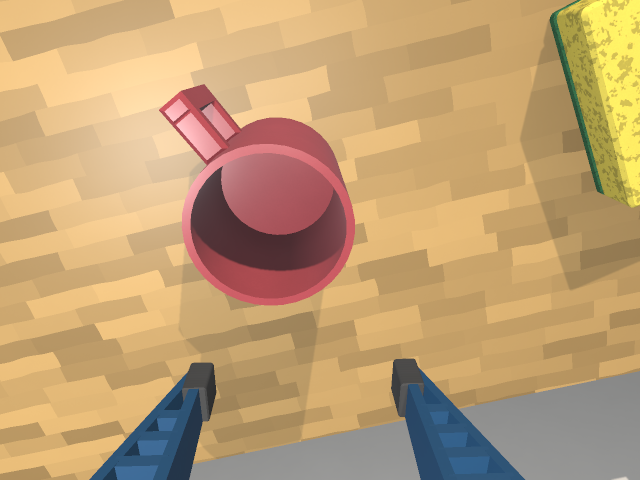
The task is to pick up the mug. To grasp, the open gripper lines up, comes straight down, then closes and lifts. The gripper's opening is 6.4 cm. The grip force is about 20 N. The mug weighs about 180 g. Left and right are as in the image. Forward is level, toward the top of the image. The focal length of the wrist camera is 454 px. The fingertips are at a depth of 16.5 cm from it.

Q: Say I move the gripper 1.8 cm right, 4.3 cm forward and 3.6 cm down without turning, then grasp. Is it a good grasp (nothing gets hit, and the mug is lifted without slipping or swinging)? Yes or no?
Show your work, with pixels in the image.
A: Open fingertips: (267, 229) and (426, 227)
Their height above the table: 8.5 cm
Way in: clear.
Between the pads: nothing. They close 0.4 cm short of it.
Answer: No
